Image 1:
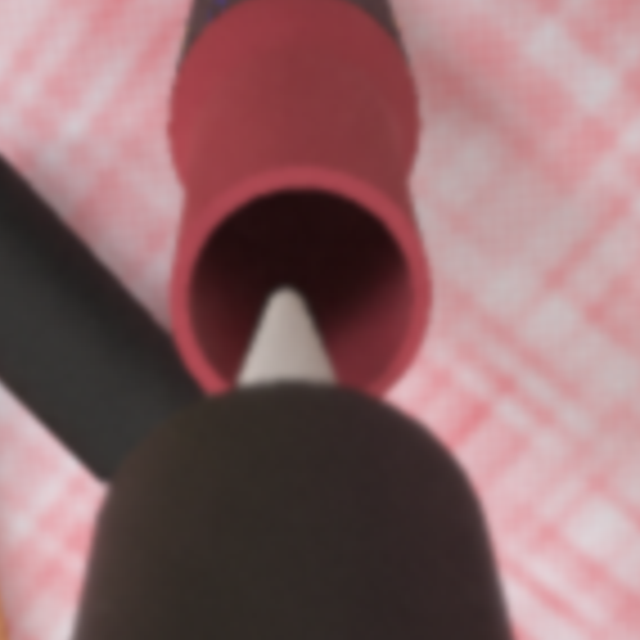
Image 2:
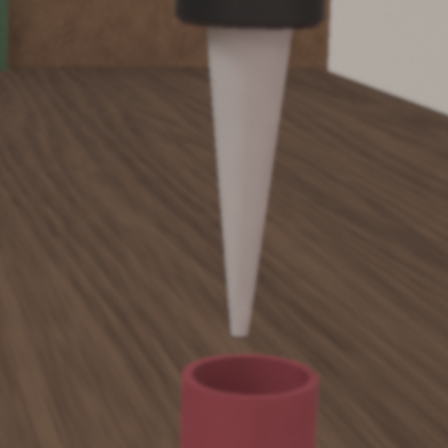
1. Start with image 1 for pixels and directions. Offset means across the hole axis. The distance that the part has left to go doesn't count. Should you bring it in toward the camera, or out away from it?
Out away from it
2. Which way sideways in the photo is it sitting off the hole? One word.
left
